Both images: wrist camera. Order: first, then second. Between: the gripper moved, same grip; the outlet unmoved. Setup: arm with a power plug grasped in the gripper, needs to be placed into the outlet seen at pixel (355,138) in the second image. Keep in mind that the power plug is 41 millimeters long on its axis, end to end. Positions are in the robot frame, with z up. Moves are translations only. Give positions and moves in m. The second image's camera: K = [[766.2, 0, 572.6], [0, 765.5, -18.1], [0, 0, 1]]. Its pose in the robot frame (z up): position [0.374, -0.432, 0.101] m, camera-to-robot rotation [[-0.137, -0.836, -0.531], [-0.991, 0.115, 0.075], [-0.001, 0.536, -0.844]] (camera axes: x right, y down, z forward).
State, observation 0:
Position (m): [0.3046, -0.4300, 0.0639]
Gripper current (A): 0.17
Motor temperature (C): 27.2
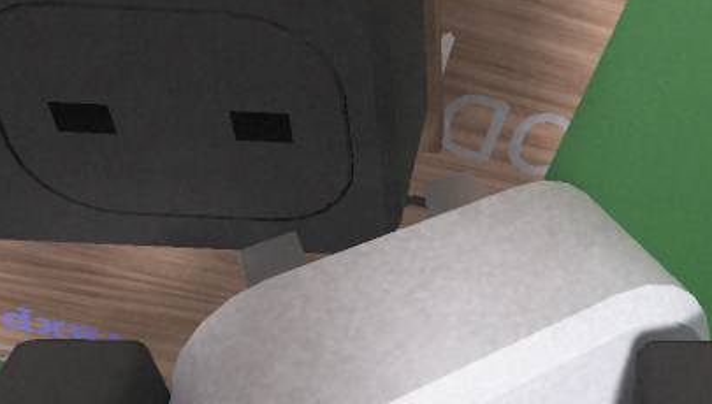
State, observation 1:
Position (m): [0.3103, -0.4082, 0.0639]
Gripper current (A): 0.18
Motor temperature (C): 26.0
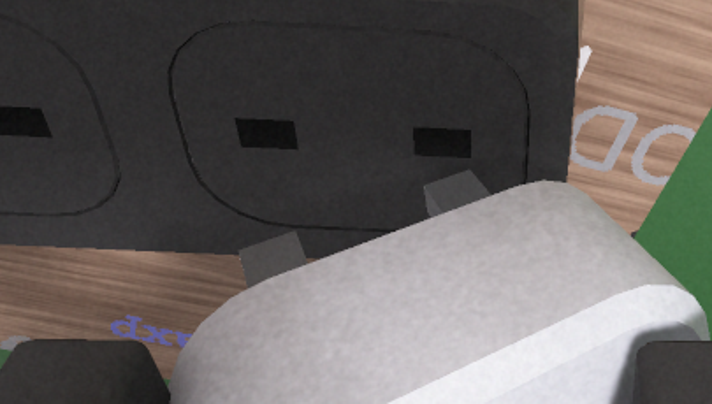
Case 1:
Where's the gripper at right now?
[0.3103, -0.4082, 0.0639]

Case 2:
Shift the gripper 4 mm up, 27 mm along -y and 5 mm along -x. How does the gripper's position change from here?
[-0.0050, -0.0270, 0.0040]

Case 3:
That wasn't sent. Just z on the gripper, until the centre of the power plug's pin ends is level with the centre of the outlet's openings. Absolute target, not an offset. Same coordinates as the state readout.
[0.3103, -0.4082, 0.0566]
